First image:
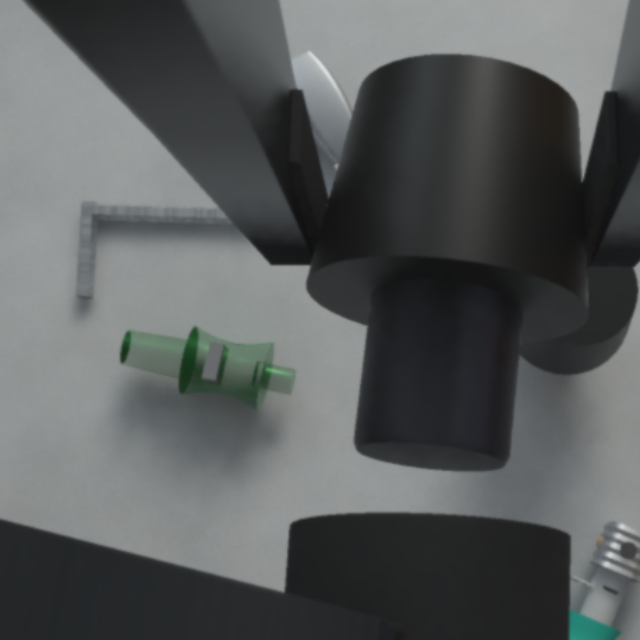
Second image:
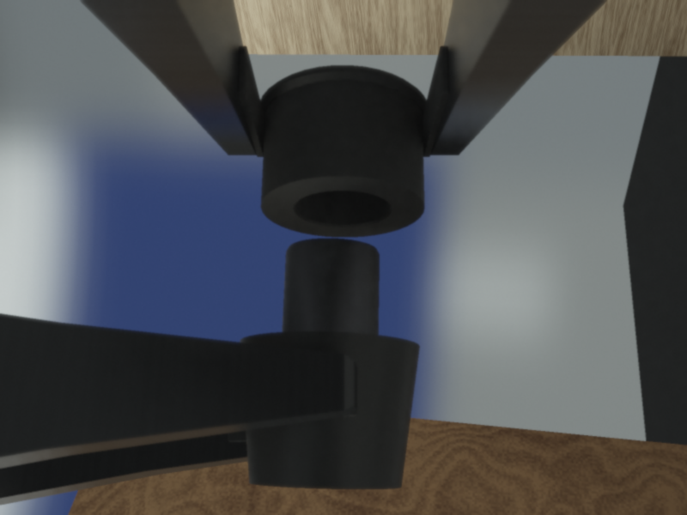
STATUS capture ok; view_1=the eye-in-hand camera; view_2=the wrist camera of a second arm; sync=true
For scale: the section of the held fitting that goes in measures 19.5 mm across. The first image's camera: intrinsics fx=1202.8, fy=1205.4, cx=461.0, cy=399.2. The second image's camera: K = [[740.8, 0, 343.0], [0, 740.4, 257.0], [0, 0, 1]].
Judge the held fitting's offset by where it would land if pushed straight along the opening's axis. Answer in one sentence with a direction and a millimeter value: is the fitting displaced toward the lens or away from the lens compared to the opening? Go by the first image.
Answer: It is displaced 1.9 mm toward the lens.

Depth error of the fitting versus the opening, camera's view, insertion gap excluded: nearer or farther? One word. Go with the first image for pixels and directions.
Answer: nearer

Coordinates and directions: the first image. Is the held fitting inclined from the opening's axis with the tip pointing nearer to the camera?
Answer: no

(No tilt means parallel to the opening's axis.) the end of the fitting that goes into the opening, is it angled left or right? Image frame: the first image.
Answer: left

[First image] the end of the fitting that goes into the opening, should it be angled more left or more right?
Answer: right
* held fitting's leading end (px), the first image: (430, 457)
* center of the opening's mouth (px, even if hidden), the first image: (430, 533)
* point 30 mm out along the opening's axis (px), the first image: (441, 301)
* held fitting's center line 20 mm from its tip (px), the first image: (447, 302)
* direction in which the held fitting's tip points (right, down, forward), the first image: [-0.10, 0.97, -0.21]
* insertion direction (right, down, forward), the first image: [-0.04, 0.97, -0.24]
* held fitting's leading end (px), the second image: (333, 250)
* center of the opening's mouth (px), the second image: (342, 210)
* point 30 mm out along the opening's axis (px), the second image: (341, 350)
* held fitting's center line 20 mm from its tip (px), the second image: (329, 346)
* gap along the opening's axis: 9.1 mm
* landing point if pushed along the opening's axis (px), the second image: (333, 209)
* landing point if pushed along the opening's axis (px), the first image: (427, 531)
